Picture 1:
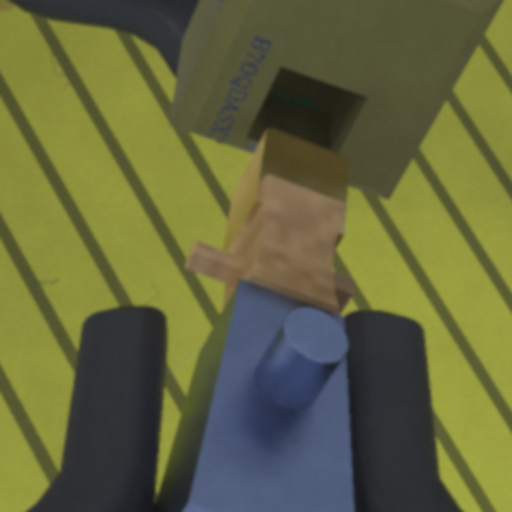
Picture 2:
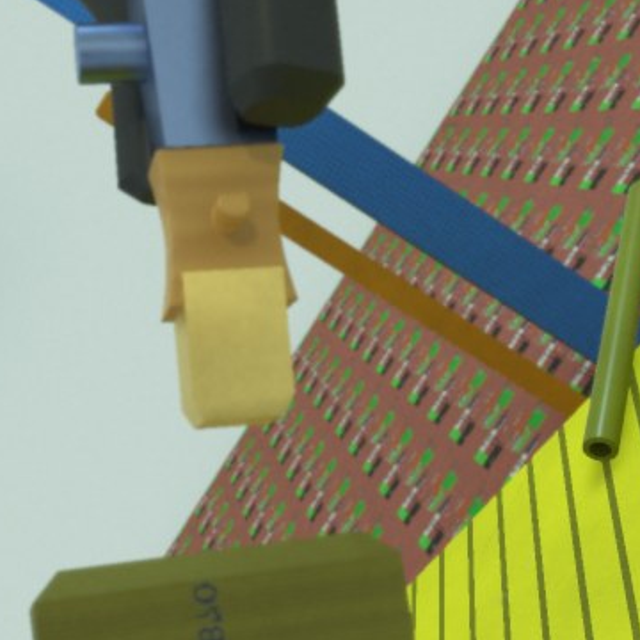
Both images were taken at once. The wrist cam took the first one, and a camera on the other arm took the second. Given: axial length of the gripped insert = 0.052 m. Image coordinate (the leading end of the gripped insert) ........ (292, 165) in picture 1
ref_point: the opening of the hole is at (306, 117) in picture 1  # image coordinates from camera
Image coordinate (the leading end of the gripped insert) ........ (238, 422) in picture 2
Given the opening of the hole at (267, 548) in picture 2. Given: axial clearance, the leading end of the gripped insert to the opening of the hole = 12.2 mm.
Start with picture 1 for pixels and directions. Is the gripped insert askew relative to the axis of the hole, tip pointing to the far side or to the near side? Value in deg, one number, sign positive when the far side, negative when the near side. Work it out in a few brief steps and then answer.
Tip at (292, 165)
30 mm back along its center line: (265, 369)
If it were straight, that would be at (286, 366)
The difference has a component of 4.2 px to the far side
At about 8.01 px/mm, that's 4.2 / 8.01 = 0.5 mm
Its rear end leans asin(0.5 / 30) = 1° that way, so its tip points to the near side
Answer: -1
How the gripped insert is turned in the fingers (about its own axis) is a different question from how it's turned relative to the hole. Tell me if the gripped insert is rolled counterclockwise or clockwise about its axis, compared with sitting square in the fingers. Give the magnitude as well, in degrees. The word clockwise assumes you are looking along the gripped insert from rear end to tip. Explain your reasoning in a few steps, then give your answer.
Across its tip, its midline runs from (260, 153) to (324, 178)
Square in the fingers, that would run from (257, 163) to (327, 168)
So it's rolled about 21° clockwise
Answer: clockwise, 21 deg
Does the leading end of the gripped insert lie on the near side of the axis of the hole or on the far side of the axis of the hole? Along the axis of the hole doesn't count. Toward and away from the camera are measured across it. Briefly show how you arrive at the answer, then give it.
Picture 1: tip at (292, 165), hole at (306, 117)
Picture 2: tip at (238, 422), hole at (267, 548)
Let g be the gap along the axis, d the offset away from picture 1's camera, and s the offset to the right in picture 1
s ≈ -1.5 mm
In picture 1 it looks 5.2 mm out along the axis: 0.57 g + 0.82 d + 0.01 s = 5.2
In picture 2 it looks 12.3 mm out along the axis: 1.0 g - 0.02 d - 0.04 s = 12.3
Solving: g = 12.2 mm, d = -2.1 mm
Answer: near side
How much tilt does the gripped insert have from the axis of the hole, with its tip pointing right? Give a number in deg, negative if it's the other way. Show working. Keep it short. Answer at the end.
Tip at (292, 165)
30 mm back along its center line: (265, 369)
If it were straight, that would be at (286, 366)
The difference has a component of 21.1 px left
At about 11.1 px/mm, that's 21.1 / 11.1 = 1.9 mm
Its rear end leans asin(1.9 / 30) = 4° that way, so its tip points right
Answer: 4
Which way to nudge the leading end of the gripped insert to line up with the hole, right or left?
right
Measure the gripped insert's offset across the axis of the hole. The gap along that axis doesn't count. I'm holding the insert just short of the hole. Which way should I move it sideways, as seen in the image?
Right.
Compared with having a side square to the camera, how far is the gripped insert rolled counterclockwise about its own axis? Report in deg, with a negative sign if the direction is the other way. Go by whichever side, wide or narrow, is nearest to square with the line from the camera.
-17
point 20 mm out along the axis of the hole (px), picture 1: (304, 227)
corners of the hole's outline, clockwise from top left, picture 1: (280, 66), (368, 97), (330, 166), (245, 137)
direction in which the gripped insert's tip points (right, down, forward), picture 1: [0.09, -0.56, 0.83]
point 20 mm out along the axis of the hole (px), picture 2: (238, 346)
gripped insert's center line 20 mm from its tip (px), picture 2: (219, 217)
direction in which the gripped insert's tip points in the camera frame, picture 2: [0.09, 0.99, -0.08]
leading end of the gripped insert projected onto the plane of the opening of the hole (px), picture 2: (256, 549)
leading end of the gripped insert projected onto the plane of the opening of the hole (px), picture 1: (293, 102)
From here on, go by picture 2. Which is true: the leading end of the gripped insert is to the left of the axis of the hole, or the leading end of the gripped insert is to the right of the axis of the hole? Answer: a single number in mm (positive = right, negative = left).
-1.0
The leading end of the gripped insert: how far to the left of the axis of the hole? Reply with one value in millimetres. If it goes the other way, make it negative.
1.0
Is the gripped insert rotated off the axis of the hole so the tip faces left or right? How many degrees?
left, 3 deg
